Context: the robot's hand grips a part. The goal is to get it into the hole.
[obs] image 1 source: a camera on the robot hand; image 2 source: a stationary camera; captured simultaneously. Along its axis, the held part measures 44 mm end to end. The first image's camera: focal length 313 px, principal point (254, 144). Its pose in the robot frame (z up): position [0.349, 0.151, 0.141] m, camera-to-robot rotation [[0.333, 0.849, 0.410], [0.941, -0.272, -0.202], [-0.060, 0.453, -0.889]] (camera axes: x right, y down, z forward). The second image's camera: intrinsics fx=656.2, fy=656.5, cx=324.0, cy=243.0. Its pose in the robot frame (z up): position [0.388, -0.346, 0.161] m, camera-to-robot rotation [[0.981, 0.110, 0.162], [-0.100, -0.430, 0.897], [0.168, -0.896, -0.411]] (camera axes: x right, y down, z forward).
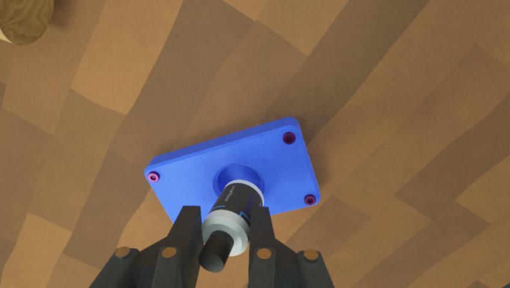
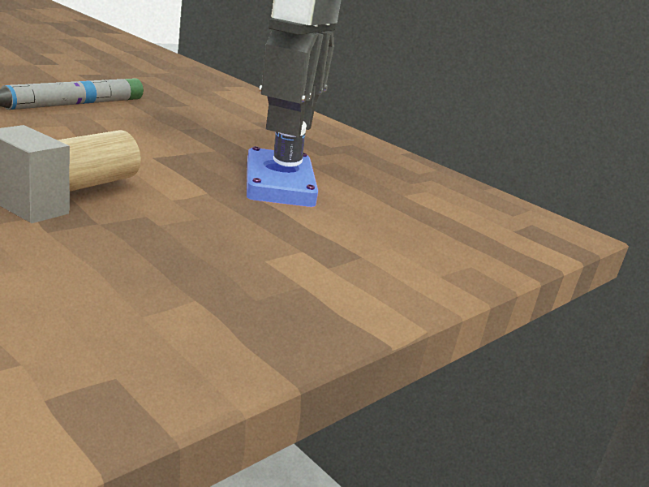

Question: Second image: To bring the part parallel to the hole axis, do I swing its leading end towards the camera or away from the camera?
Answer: towards
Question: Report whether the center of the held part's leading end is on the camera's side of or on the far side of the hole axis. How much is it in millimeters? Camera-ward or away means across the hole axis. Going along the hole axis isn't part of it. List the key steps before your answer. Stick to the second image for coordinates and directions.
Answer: The second image: leading end at (287, 161), hole at (281, 166)
The first image: leading end at (244, 195), hole at (238, 185)
Let g be the gap along the axis, d the offset away from the second image's camera, and s the offset to the right in the second image
s ≈ 3.9 mm
In the second image it looks 4.1 mm out along the axis: 0.95 g + 0.31 d = 4.1
In the first image it looks 3.7 mm across the axis (right is positive): 0.91 d + 0.41 s = 3.7
Solving: g = 3.6 mm, d = 2.3 mm
So: 2.3 mm to the far side
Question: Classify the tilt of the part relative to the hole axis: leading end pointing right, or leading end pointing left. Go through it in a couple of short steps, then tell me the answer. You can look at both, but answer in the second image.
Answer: Leading end at (287, 161)
10 mm back along its center line: (288, 149)
If it were straight, that would be at (289, 148)
The difference has a component of 0.7 px left
At about 1.4 px/mm, that's 0.7 / 1.4 = 0.5 mm
Its rear end leans asin(0.5 / 10) = 3° that way, so its leading end points right
So: right
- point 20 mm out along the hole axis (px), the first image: (233, 211)
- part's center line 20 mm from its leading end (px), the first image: (231, 221)
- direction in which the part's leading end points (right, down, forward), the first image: [0.26, -0.44, 0.86]
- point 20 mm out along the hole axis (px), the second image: (285, 139)
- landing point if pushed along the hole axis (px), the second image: (287, 166)
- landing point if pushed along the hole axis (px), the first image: (245, 191)
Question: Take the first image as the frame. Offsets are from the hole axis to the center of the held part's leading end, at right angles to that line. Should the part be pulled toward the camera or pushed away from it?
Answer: pulled
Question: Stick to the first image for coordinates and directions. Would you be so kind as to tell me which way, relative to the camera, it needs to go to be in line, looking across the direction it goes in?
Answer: Toward the camera
